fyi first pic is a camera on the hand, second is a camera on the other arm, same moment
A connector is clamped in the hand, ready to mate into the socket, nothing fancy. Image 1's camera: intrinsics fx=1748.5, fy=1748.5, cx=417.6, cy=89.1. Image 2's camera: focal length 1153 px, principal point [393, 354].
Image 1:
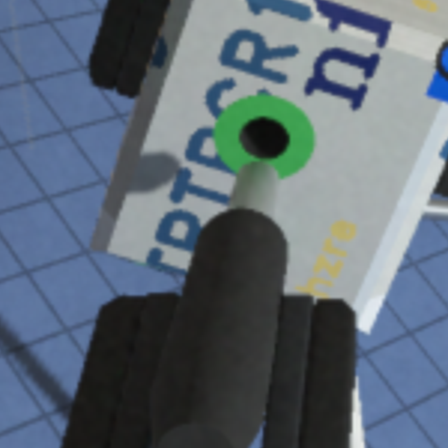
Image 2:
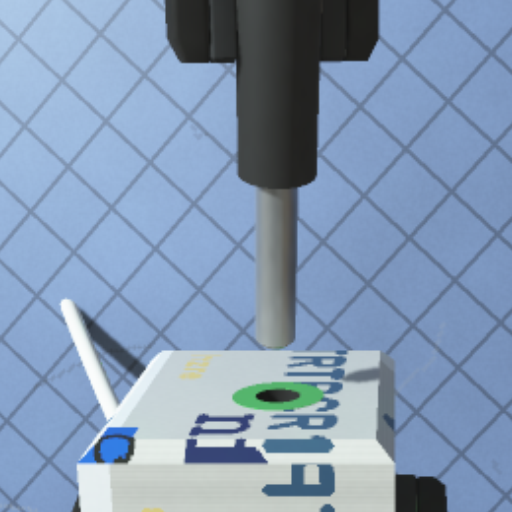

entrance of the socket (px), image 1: [264, 138]
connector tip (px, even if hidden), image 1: [258, 180]
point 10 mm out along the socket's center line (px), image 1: [254, 199]
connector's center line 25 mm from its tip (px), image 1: [234, 285]
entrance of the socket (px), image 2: [278, 396]
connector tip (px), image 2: [275, 342]
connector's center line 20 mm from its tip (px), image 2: [277, 153]
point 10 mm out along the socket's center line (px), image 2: [275, 299]
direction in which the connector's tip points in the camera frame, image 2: [-0.06, 0.86, 0.51]
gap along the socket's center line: 5.3 mm
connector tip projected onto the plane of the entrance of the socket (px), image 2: [276, 392]
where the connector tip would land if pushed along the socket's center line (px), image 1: [263, 148]

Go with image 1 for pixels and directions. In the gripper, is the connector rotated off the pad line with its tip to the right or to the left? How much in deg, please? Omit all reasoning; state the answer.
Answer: 2° left

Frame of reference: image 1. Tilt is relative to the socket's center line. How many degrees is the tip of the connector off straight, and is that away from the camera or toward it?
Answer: 15°, away from the camera

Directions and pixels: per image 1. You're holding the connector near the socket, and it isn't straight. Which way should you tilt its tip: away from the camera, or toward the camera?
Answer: toward

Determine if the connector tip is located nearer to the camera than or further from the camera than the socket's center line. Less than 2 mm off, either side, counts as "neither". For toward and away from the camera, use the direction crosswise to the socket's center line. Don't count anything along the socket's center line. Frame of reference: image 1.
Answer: neither

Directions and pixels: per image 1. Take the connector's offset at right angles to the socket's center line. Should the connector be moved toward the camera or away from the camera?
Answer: toward the camera
